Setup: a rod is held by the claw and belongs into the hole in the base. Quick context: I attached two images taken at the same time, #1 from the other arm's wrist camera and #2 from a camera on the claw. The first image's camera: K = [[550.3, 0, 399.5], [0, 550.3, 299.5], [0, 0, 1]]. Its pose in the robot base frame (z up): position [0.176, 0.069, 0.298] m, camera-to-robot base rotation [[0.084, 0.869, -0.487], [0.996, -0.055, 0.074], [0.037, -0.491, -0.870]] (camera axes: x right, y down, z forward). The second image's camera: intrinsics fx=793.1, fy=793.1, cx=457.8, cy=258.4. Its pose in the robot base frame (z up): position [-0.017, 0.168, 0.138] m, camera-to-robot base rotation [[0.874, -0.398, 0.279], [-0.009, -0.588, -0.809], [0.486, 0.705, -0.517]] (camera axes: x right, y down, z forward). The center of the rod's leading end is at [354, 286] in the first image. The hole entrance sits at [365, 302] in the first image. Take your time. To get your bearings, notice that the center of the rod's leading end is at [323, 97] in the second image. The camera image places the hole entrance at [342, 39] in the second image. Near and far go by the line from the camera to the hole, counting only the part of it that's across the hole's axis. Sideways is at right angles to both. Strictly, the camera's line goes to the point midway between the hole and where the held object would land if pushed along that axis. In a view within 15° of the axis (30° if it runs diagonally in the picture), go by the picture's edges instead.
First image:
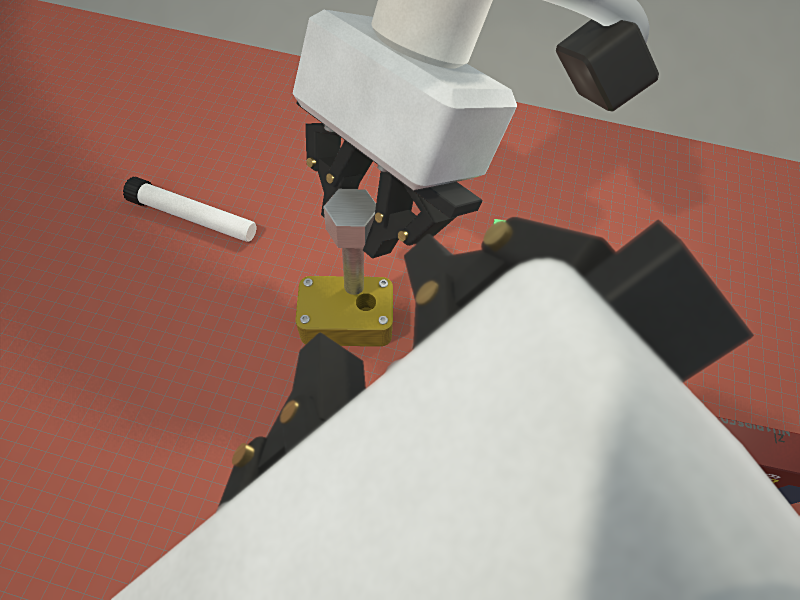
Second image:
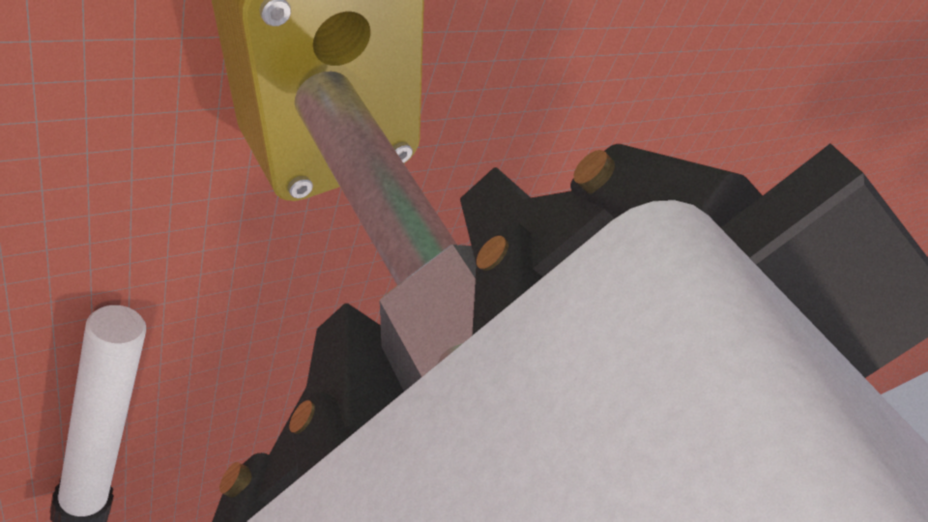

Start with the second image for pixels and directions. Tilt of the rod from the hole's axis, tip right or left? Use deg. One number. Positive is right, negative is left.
1
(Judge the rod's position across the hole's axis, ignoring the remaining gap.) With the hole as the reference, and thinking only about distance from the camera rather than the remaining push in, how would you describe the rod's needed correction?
Closer to the camera
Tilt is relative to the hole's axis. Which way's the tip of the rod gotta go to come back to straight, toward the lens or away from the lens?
Toward
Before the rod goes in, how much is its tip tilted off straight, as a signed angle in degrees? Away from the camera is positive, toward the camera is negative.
+2°
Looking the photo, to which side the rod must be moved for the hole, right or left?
Right
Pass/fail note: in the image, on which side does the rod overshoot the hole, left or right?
Left
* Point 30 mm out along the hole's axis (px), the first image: [365, 274]
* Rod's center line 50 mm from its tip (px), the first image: [352, 231]
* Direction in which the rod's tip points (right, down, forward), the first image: [-0.05, 0.52, 0.85]
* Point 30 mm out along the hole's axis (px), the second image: [416, 140]
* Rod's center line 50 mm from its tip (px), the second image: [444, 292]
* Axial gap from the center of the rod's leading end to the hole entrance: 6.0 mm
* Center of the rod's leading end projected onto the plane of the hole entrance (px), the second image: [311, 78]
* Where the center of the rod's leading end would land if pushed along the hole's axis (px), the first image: [354, 291]
